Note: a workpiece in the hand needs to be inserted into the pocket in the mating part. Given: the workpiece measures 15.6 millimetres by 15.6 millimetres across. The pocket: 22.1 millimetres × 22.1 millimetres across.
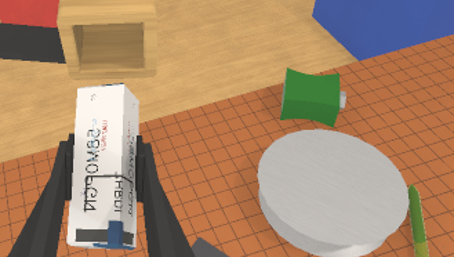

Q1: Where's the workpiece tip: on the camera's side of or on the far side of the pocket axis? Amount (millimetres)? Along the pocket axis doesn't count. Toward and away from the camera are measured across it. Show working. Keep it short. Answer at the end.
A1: Tip at (109,92), pocket at (109,49)
Gap along the axis ≈ 11.7 mm
Pushed straight in, it lands at (110,65)
Its miss has a component of 16.1 px away from the camera
Scale that way ≈ 1.98 px/mm
Offset = 16.1 / 1.98 = 8.1 mm
Final answer: 8.1 mm to the far side
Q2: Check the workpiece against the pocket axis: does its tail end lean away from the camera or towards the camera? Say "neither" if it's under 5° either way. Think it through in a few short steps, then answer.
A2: If it were straight, the workpiece would be seen about 53° from end-on
It's seen about 69° from end-on
Its tail end leans 69 - 53 = 16° away from the camera, so its tip points towards the camera
Final answer: Away
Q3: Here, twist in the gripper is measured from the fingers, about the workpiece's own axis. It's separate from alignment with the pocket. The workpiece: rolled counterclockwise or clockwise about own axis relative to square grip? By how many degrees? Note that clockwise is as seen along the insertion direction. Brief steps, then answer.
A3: Across its tip, its midline runs from (89,94) to (129,90)
Square in the fingers, that would run from (87,91) to (130,93)
So it's rolled about 21° counterclockwise
Final answer: 21° counterclockwise
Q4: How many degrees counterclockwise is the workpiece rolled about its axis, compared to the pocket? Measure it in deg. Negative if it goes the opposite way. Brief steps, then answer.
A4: Across its tip, its midline runs from (89,94) to (129,90)
Matched to the pocket, that would run from (87,92) to (130,93)
So it's rolled about 15° counterclockwise
Final answer: 15
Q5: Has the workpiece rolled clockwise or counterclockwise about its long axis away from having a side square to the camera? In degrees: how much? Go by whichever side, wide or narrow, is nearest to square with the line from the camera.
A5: 21° counterclockwise
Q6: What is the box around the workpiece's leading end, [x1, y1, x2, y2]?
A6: [80, 82, 136, 101]
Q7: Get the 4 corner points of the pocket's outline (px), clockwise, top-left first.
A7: (71,26), (143,23), (144,69), (80,71)
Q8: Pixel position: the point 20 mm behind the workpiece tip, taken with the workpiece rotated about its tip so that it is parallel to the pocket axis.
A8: (107,146)
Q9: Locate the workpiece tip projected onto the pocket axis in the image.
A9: (109,77)
